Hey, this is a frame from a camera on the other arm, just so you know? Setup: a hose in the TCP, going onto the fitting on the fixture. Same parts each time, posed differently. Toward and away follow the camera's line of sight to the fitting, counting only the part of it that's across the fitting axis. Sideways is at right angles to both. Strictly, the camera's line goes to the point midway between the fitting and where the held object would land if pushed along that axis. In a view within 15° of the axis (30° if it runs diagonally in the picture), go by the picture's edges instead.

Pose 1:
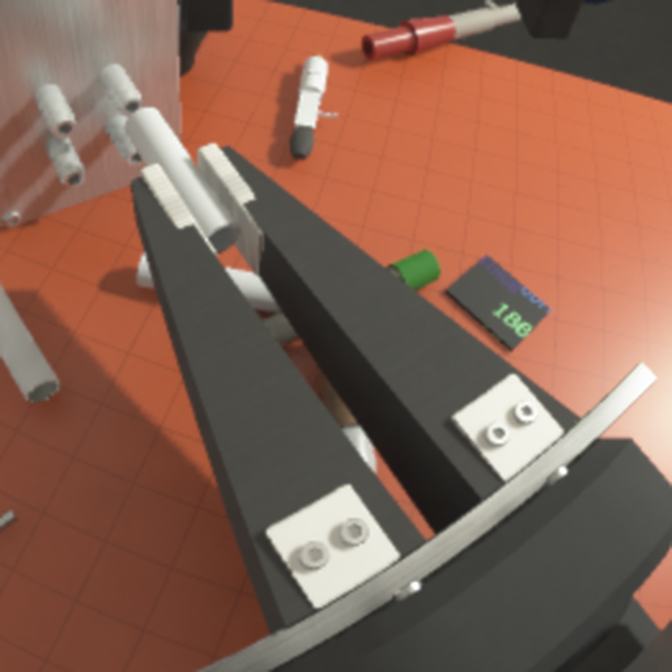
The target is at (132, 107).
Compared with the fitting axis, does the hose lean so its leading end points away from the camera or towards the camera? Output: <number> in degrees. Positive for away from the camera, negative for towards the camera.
0

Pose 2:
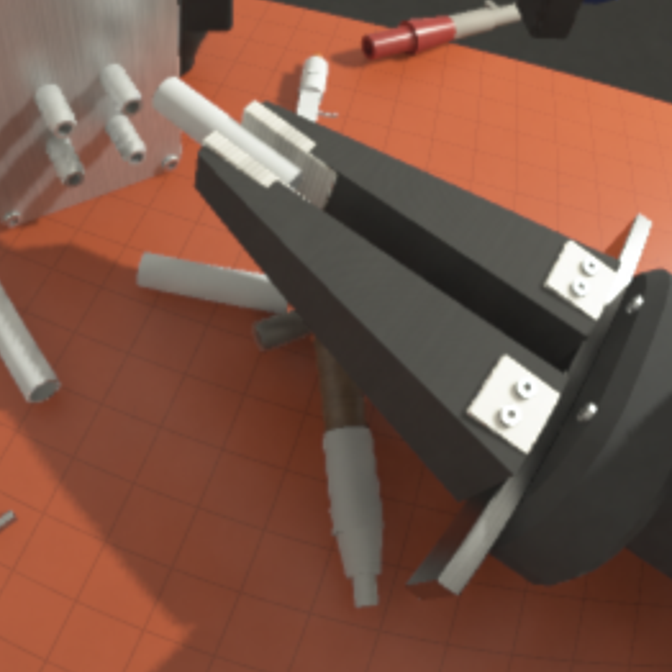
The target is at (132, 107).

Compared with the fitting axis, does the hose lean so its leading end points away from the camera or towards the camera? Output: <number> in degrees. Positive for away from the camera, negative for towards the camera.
-14

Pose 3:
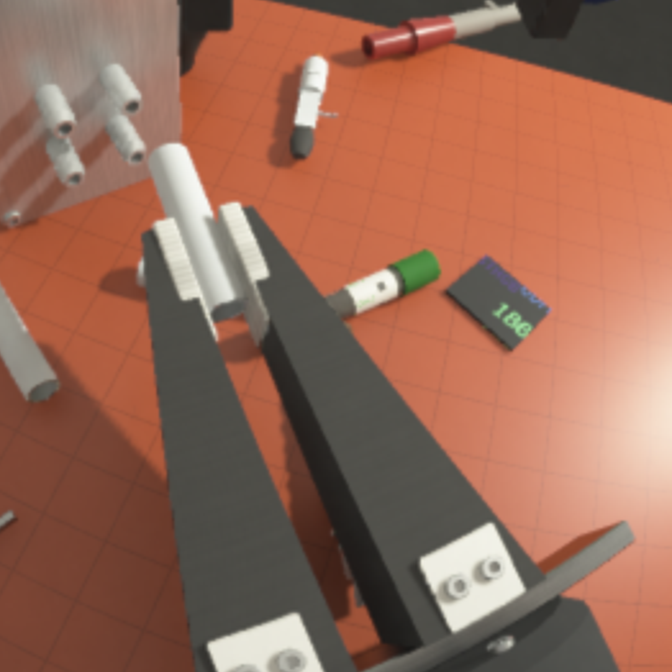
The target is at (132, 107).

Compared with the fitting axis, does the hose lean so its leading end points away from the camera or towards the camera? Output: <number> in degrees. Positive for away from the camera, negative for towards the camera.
-3

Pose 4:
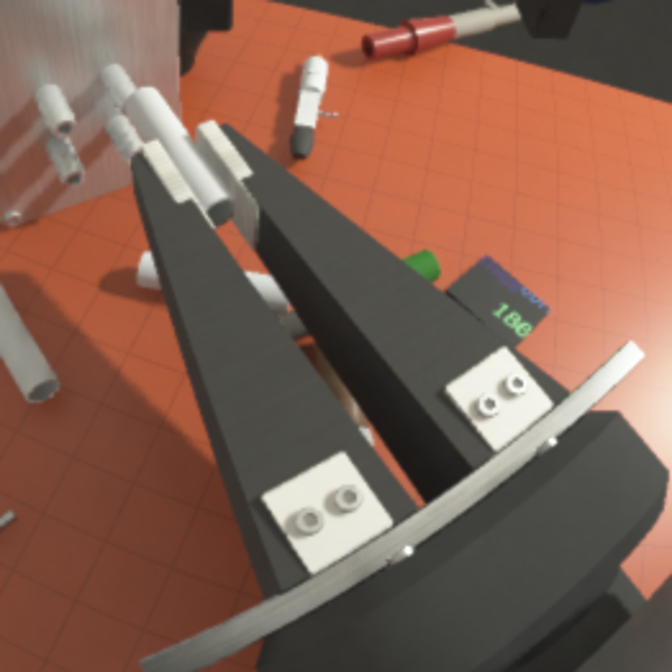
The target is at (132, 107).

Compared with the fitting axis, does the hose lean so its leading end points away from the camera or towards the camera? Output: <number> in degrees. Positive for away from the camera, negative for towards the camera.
0

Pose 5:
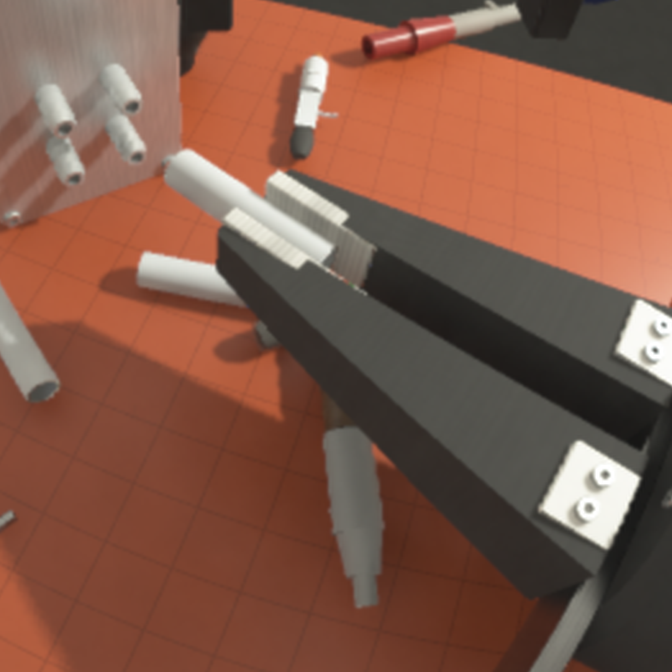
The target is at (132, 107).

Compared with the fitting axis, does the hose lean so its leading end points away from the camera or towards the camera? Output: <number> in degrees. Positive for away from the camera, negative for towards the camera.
-8

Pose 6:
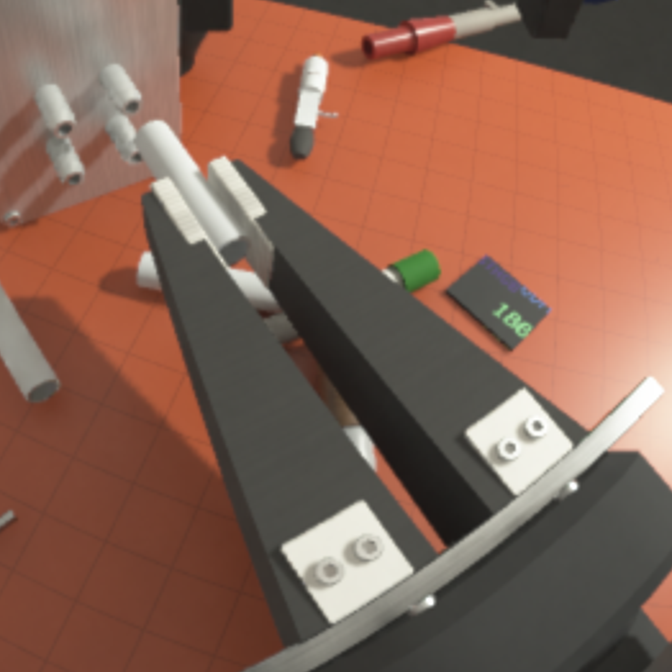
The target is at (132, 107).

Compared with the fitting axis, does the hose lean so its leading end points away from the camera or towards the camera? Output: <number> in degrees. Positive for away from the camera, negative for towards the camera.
1

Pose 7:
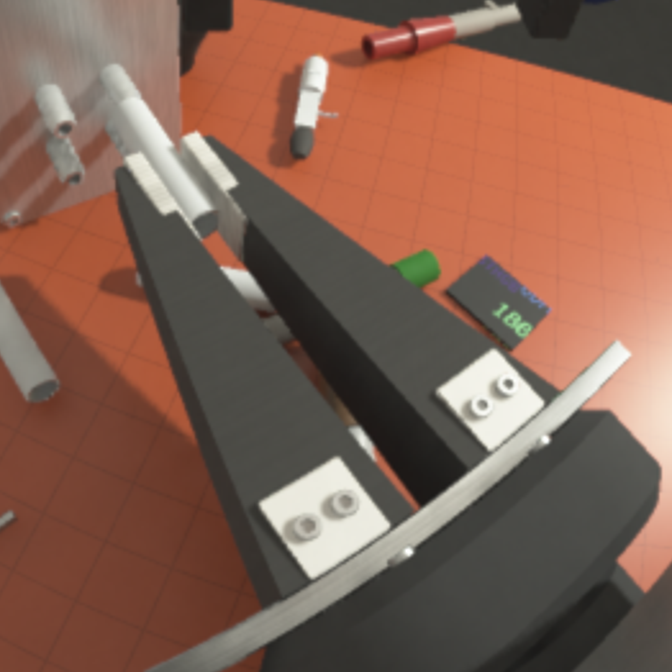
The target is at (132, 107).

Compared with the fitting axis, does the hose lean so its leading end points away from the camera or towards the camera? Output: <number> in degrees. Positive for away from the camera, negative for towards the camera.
0

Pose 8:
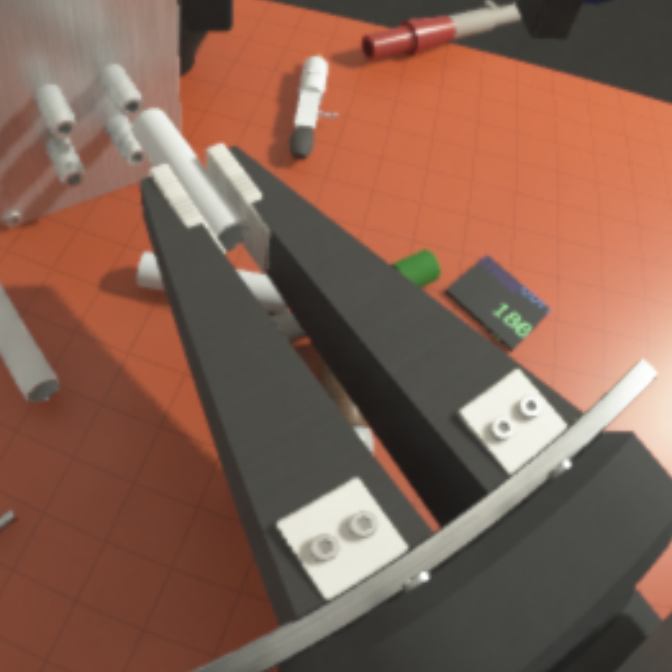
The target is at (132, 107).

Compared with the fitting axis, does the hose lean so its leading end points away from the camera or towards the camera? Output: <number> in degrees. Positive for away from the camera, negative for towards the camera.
0
